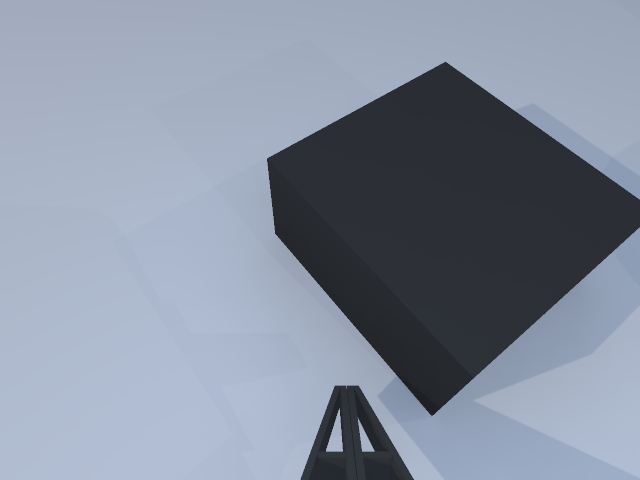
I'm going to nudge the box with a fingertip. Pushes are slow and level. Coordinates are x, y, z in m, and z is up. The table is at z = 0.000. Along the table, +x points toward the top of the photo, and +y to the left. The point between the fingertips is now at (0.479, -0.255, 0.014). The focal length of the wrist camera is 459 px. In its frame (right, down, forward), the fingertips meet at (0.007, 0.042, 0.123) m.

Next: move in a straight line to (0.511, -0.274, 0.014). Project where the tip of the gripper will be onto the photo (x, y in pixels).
(403, 288)

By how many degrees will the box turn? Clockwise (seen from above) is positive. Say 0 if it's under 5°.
0
